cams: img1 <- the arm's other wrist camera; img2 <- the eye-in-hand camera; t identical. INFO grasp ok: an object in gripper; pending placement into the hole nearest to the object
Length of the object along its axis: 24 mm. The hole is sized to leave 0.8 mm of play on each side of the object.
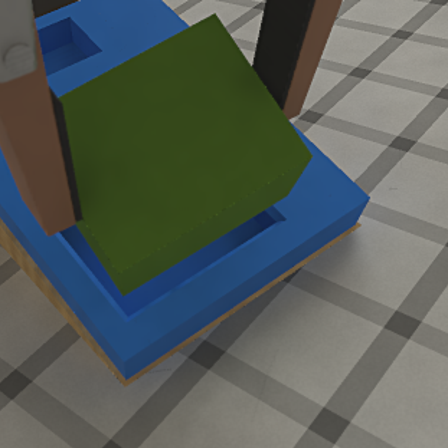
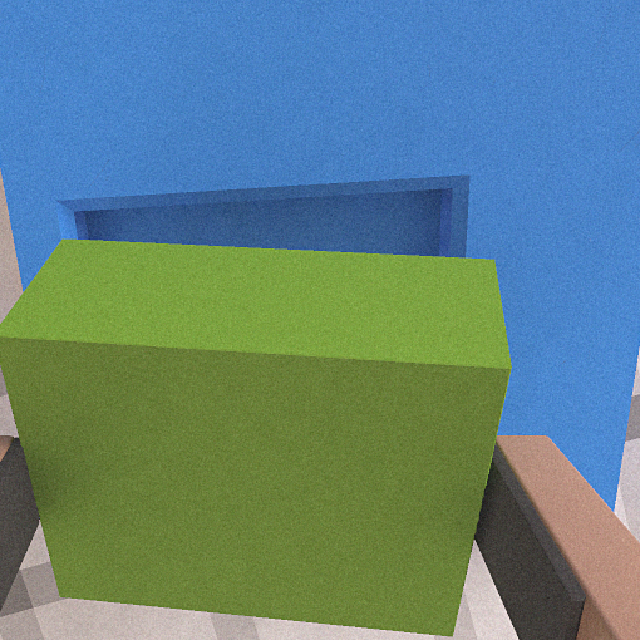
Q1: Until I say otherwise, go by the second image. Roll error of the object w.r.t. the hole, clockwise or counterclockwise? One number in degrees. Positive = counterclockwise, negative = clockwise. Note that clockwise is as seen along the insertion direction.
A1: -3.4

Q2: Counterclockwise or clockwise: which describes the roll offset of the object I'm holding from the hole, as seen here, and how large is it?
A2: Clockwise, 3.4°.

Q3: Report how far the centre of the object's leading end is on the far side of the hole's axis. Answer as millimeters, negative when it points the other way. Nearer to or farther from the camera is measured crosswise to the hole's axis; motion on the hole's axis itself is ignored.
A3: 1.3

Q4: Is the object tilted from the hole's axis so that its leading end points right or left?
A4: Right

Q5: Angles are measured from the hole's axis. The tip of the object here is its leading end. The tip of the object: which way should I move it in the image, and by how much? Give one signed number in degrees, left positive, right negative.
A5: 9.1°

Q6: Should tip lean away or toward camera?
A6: away

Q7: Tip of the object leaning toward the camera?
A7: Yes

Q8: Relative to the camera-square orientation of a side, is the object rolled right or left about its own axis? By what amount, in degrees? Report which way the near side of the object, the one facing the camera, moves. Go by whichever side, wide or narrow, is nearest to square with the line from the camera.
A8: 10.7° left
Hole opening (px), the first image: (161, 213)
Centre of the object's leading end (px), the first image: (165, 181)
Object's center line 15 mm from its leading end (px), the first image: (167, 156)
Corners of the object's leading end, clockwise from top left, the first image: (37, 167), (204, 74), (287, 196), (123, 296)
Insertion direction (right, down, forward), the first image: [-0.08, 0.40, 0.92]
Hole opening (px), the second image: (269, 347)
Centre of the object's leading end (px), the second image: (272, 388)
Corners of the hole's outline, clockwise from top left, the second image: (71, 213), (455, 190), (442, 464), (111, 481)
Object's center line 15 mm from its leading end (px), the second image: (257, 454)
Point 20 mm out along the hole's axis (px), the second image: (272, 392)
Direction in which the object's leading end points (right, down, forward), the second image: [0.14, -0.65, 0.75]
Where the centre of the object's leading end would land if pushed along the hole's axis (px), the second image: (270, 355)
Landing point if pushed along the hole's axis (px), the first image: (164, 215)
